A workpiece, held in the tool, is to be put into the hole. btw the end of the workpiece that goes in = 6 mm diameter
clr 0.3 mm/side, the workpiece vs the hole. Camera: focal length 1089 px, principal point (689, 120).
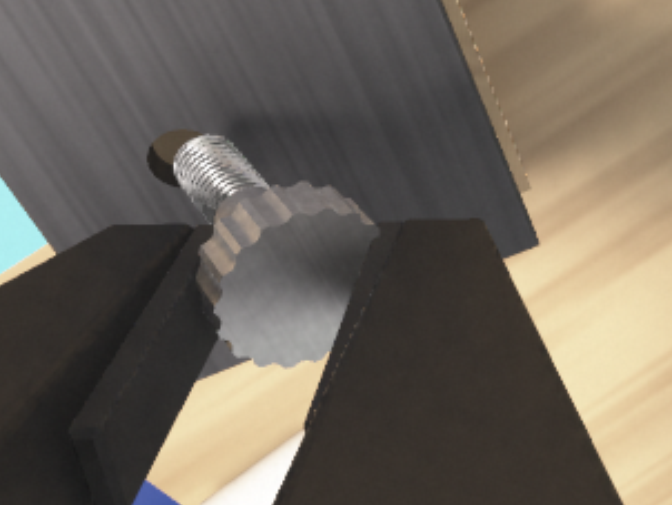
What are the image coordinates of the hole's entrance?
(184, 159)
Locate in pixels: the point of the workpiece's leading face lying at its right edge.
(235, 160)
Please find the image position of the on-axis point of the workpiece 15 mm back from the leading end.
(262, 233)
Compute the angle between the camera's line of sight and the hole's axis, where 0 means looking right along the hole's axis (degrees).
29
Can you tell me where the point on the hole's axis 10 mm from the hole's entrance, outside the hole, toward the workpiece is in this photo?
(175, 212)
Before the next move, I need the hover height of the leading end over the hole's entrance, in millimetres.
5
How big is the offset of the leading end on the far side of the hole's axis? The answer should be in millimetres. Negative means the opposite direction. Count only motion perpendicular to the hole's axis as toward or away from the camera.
-3
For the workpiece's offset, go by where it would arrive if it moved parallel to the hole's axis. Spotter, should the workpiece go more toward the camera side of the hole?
No
